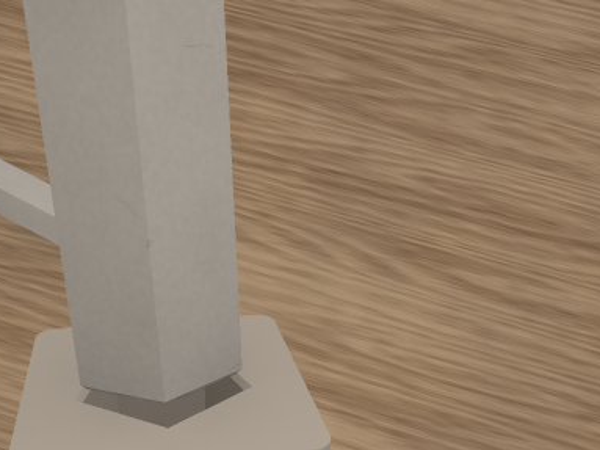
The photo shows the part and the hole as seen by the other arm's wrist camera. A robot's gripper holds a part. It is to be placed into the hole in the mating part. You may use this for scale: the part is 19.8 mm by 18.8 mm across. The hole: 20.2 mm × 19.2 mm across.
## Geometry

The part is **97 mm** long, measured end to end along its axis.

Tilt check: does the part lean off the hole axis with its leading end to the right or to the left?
Right

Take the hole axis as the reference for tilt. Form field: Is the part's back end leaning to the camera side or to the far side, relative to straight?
The back end leans 5° to the far side.

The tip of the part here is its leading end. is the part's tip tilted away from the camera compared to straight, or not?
no
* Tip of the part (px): [160, 372]
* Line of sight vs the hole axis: 61 degrees

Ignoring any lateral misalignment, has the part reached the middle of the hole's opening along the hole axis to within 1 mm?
Yes
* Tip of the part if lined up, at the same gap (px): [161, 372]
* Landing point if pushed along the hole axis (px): [161, 379]
